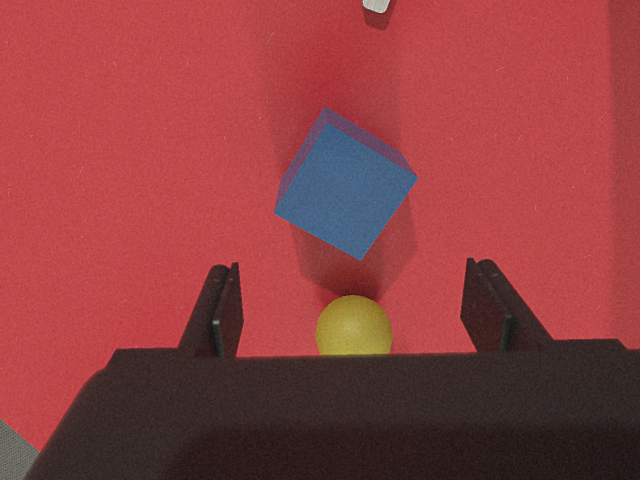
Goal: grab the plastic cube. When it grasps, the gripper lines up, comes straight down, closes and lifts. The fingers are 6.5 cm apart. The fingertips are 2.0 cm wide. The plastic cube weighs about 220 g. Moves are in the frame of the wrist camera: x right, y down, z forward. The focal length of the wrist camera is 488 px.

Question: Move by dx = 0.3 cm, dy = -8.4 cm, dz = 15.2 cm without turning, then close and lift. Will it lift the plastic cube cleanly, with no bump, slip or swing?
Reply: No.
